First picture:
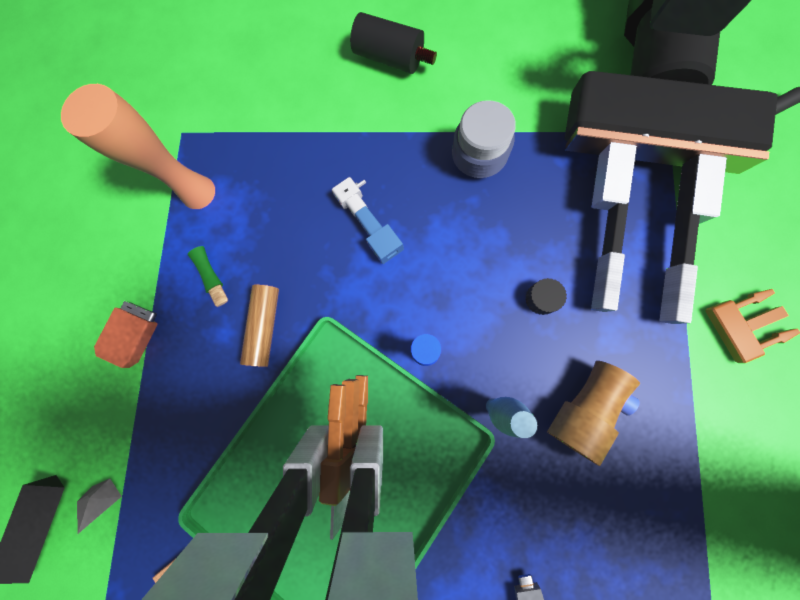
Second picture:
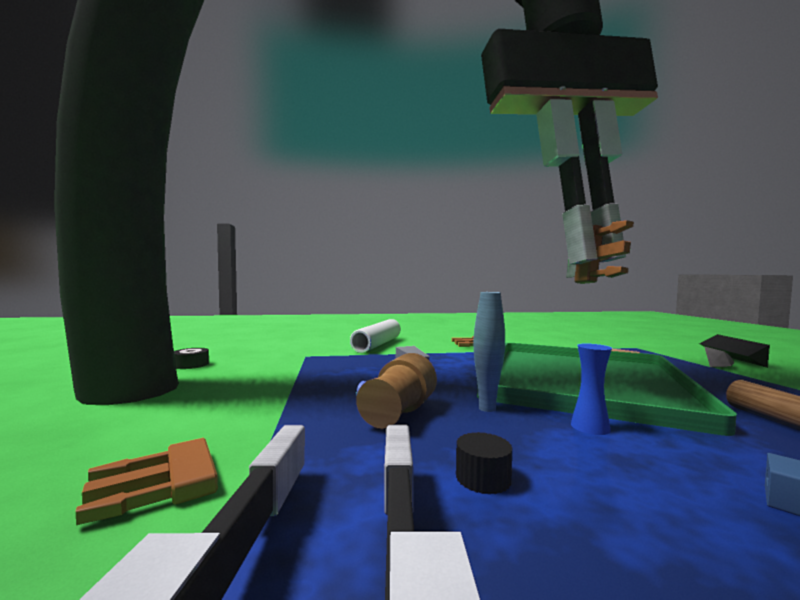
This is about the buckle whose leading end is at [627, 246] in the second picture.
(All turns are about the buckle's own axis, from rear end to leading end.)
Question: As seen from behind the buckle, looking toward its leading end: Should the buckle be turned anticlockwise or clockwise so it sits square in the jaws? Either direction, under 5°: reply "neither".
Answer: Clockwise

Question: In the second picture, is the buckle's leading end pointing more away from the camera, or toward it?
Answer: Toward

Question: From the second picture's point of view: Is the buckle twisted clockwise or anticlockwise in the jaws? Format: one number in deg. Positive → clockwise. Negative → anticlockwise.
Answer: 13

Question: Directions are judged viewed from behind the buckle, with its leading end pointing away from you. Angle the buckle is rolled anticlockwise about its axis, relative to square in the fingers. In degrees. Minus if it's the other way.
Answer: 13
